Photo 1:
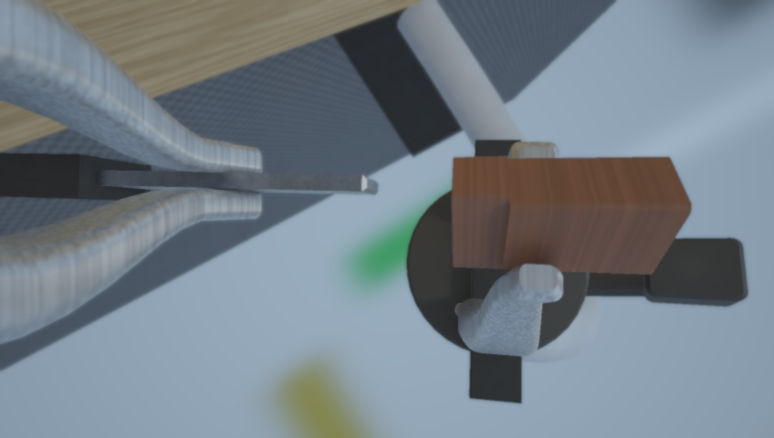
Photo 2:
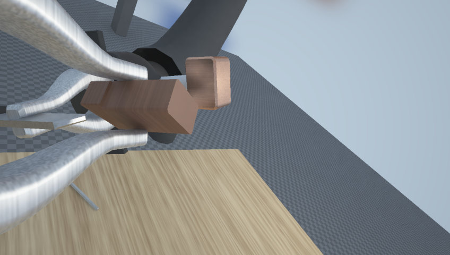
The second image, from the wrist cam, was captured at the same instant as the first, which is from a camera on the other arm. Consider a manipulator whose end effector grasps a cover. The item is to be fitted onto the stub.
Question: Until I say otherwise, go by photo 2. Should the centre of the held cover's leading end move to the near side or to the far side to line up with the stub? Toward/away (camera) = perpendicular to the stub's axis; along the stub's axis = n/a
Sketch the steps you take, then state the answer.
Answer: Photo 2: leading end at [105, 106], stub at [71, 121]
Photo 1: leading end at [452, 215], stub at [373, 185]
Let g be the gap along the axis, d the offset away from photo 2's camera, and s the offset downward in photo 2
s ≈ -6.6 mm
In photo 2 it looks 11.9 mm out along the axis: 0.58 g + 0.81 d + 0.04 s = 11.9
In photo 1 it looks 16.3 mm out along the axis: 0.98 g - 0.18 d + 0.06 s = 16.3
Solving: g = 17.5 mm, d = 2.5 mm
So: near side

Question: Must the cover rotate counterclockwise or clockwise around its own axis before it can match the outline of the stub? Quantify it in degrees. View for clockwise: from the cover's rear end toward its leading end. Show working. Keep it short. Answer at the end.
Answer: Across its leading end, its midline runs from [100, 118] to [110, 95]
Matched to the stub, that would run from [108, 119] to [103, 94]
So it's rolled about 41° clockwise
So: counterclockwise, 41°

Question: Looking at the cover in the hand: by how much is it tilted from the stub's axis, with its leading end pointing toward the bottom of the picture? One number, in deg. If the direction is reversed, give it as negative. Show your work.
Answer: Leading end at [105, 106]
30 mm back along its center line: [166, 108]
If it were straight, that would be at [164, 106]
The difference has a component of 1.0 px toward the bottom of the picture
At about 2.63 px/mm, that's 1.0 / 2.63 = 0.4 mm
Its rear end leans asin(0.4 / 30) = 1° that way, so its leading end points toward the top of the picture
So: -1

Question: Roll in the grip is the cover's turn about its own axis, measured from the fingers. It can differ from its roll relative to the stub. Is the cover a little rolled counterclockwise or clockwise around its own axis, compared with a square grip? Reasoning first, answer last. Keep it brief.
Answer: Across its leading end, its midline runs from [100, 118] to [110, 95]
Square in the fingers, that would run from [105, 119] to [105, 93]
So it's rolled about 27° clockwise
So: clockwise

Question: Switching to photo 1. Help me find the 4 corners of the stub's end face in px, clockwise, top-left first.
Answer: [367, 179], [378, 184], [378, 191], [366, 187]

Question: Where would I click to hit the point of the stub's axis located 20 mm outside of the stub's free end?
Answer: [466, 188]

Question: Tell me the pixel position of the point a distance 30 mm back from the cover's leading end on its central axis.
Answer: [612, 217]

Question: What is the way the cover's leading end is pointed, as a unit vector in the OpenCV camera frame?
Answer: [-0.98, -0.01, 0.18]

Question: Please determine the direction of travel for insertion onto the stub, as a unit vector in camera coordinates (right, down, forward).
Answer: [-0.99, -0.03, 0.15]

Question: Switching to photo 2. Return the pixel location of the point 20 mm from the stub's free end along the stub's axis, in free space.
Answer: [105, 122]

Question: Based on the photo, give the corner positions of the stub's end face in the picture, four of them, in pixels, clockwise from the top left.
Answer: [56, 123], [84, 116], [85, 119], [57, 127]

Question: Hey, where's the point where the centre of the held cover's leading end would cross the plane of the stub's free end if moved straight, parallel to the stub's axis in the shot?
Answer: [76, 106]

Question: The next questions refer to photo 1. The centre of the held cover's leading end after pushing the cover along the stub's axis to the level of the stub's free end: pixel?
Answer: [368, 212]

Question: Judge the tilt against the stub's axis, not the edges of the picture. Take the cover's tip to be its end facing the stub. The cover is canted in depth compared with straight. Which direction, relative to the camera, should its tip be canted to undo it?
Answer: Toward the camera

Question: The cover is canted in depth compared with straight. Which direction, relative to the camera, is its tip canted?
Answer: Away from the camera
